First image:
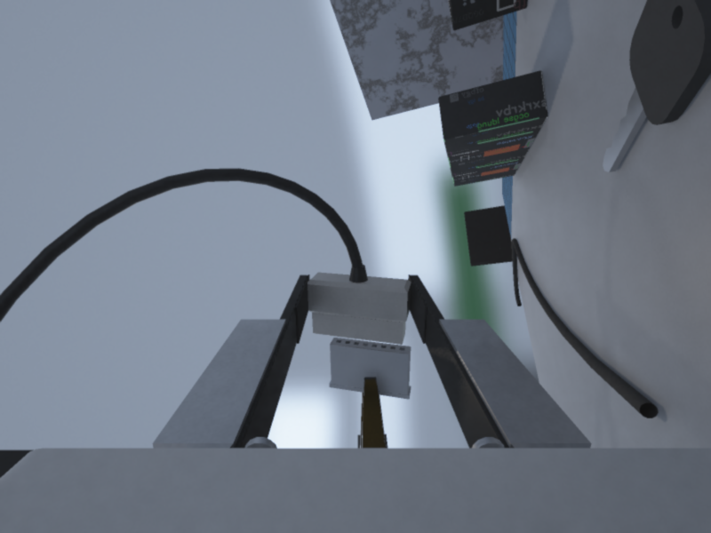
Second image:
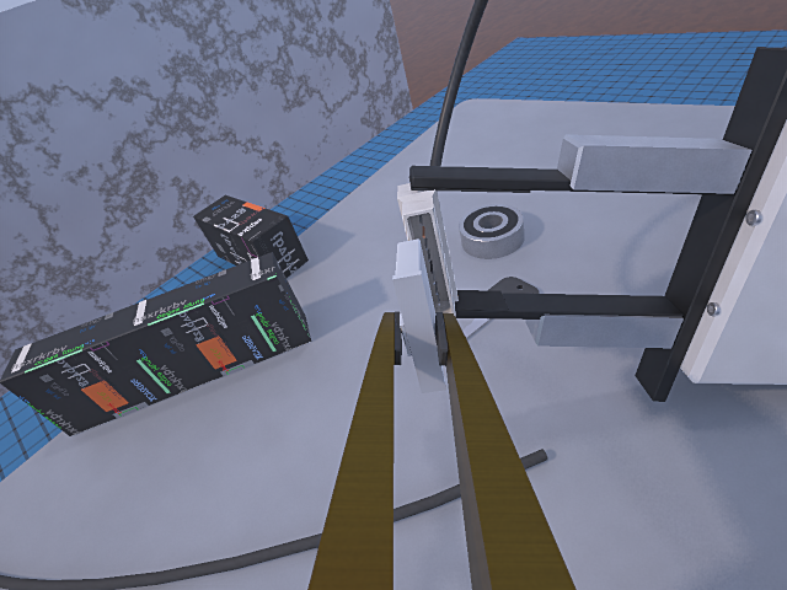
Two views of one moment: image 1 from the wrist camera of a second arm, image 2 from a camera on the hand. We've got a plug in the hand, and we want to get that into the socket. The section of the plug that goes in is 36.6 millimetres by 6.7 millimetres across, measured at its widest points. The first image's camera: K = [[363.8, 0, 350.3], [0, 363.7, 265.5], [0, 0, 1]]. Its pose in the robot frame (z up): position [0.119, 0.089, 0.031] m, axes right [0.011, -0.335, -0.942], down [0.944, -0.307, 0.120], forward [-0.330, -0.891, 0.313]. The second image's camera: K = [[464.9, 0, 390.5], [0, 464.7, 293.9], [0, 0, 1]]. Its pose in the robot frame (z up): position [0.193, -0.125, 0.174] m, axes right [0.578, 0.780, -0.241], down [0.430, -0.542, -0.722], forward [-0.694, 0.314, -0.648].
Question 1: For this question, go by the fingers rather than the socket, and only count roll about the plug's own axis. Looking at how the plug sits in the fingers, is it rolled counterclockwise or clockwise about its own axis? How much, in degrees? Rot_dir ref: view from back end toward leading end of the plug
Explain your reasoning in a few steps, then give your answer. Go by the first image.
Across its leading end, its midline runs from (331, 340) to (410, 349)
Square in the fingers, that would run from (329, 345) to (410, 344)
So it's rolled about 14° counterclockwise
So: 14° counterclockwise
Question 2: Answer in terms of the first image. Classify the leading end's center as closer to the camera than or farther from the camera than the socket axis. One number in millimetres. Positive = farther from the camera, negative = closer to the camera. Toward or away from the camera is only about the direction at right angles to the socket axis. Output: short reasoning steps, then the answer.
The first image: leading end at (369, 345), socket at (358, 333)
The second image: leading end at (420, 293), socket at (430, 268)
Let g be the gap along the axis, d the offset away from the first image's camera, and s the offset to the right in the first image
s ≈ 4.9 mm
In the first image it looks 5.0 mm out along the axis: 0.87 g - 0.49 d + 0.01 s = 5.0
In the second image it looks -3.7 mm across the axis (right is positive): -1.0 d - 0.1 s = -3.7
Solving: g = 7.5 mm, d = 3.2 mm
So: 3.2
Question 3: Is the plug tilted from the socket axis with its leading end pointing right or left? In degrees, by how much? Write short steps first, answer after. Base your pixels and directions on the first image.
Leading end at (369, 345)
10 mm back along its center line: (369, 364)
If it were straight, that would be at (369, 364)
The difference has a component of 0.0 px right
At about 2.16 px/mm, that's 0.0 / 2.16 = 0.0 mm
Its back end leans asin(0.0 / 10) = 0° that way
So: 0°
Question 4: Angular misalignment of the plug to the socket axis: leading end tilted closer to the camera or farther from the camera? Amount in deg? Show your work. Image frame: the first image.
Leading end at (369, 345)
10 mm back along its center line: (369, 364)
If it were straight, that would be at (369, 364)
The difference has a component of 0.0 px closer to the camera
At about 1.24 px/mm, that's 0.0 / 1.24 = 0.0 mm
Its back end leans asin(0.0 / 10) = 0° that way
So: 0°
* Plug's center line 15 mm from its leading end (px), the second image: (421, 320)
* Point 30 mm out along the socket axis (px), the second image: (434, 321)
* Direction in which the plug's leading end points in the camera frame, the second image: [0.04, -0.51, 0.86]
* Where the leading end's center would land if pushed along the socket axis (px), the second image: (420, 281)
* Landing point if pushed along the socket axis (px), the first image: (369, 330)
